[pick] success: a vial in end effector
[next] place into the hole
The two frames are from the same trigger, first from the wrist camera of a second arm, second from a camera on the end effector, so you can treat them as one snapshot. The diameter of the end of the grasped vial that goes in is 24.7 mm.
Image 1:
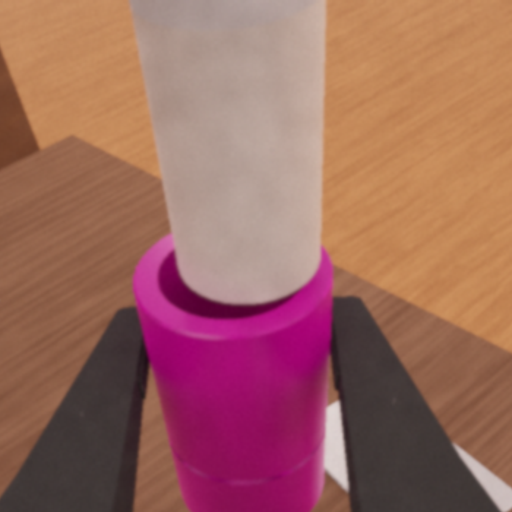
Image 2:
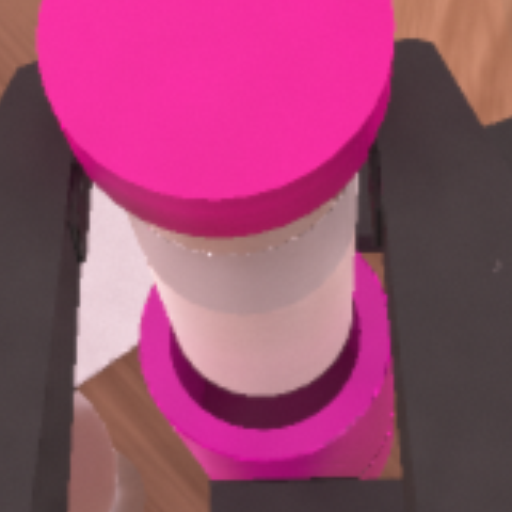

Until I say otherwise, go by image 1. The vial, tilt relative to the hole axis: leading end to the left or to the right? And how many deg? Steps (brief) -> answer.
Leading end at (249, 261)
30 mm back along its center line: (235, 83)
If it were straight, that would be at (236, 79)
The difference has a component of 2.0 px to the left
At about 7.17 px/mm, that's 2.0 / 7.17 = 0.3 mm
Its back end leans asin(0.3 / 30) = 1° that way, so its leading end points to the right
Final answer: 1° right
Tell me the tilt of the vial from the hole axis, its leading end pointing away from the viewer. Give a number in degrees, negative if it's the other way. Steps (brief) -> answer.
Leading end at (249, 261)
30 mm back along its center line: (235, 83)
If it were straight, that would be at (236, 79)
The difference has a component of 3.9 px toward the viewer
At about 3.02 px/mm, that's 3.9 / 3.02 = 1.3 mm
Its back end leans asin(1.3 / 30) = 2° that way, so its leading end points away from the viewer
Final answer: 2
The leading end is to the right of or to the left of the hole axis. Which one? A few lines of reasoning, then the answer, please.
Leading end at (249, 261), hole at (232, 270)
Gap along the axis ≈ 1.8 mm
Pushed straight in, it lands at (249, 269)
Its miss has a component of 17.7 px to the right
Scale that way ≈ 5.66 px/mm
Offset = 17.7 / 5.66 = 3.1 mm
Final answer: right
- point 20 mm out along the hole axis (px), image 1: (222, 161)
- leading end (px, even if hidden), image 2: (262, 310)
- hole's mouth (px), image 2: (264, 335)
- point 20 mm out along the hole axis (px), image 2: (250, 293)
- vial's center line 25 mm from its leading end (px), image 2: (252, 253)
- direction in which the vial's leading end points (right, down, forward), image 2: [0.05, 0.24, 0.97]
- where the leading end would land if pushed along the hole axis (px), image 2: (263, 313)
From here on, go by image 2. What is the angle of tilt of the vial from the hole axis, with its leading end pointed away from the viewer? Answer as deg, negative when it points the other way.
1
